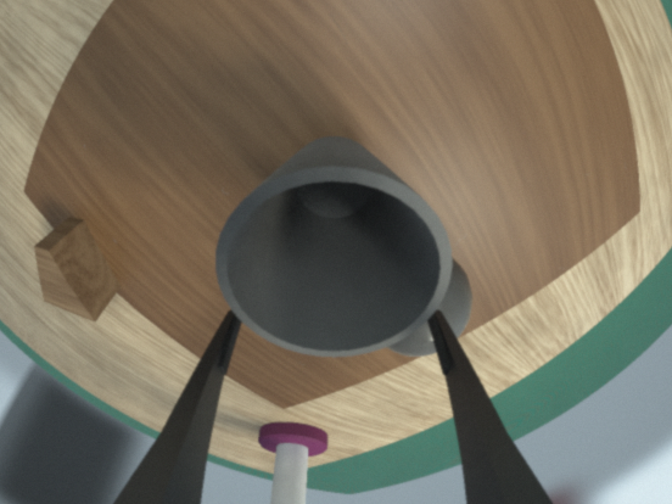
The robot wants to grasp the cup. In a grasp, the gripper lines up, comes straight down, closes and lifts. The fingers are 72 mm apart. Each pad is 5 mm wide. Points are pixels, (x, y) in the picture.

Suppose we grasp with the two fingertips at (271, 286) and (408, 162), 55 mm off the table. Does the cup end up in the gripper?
Yes.
